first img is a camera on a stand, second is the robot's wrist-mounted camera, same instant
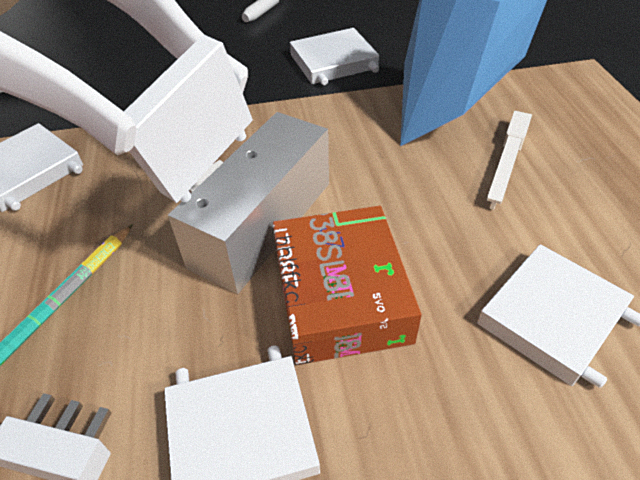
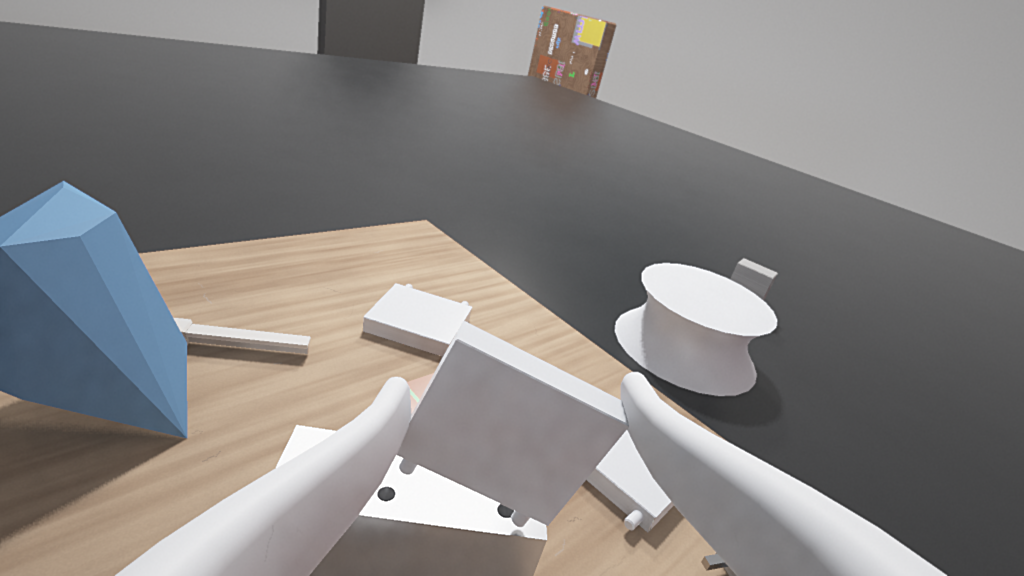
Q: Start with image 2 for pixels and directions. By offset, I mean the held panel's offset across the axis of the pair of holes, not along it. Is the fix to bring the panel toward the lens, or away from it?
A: Away from the lens, 2.8 mm.
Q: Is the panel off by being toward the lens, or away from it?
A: Toward the lens, 2.8 mm.
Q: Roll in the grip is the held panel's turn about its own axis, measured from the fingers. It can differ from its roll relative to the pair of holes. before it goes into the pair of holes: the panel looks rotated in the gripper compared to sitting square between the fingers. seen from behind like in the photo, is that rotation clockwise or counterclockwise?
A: clockwise
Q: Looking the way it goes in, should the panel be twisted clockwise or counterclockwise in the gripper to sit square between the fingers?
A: It should be twisted counterclockwise in the gripper.
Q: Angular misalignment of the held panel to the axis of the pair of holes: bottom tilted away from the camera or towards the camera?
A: Towards
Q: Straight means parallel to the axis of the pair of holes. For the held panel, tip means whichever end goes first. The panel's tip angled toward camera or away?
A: toward
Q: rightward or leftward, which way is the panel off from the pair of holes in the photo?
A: rightward
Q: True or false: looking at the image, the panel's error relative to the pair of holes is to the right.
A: True
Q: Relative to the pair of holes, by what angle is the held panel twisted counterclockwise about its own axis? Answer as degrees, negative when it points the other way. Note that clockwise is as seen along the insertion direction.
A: -7
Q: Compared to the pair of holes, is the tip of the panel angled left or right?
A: Left.
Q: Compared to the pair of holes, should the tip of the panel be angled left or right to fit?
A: Right.
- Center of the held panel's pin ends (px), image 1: (214, 167)
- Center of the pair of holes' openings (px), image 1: (228, 177)
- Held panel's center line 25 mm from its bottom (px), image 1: (193, 130)
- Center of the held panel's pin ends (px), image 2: (462, 495)
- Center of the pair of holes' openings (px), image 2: (446, 502)
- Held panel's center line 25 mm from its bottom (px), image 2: (500, 439)
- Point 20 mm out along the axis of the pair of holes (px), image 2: (457, 456)
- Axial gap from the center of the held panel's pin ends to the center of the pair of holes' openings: 7.7 mm
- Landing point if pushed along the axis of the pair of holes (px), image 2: (457, 512)
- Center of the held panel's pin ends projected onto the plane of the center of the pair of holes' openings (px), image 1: (217, 180)
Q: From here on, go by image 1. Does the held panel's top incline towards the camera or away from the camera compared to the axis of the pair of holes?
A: Towards
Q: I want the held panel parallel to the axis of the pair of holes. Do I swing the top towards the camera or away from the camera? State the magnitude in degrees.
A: 11° away
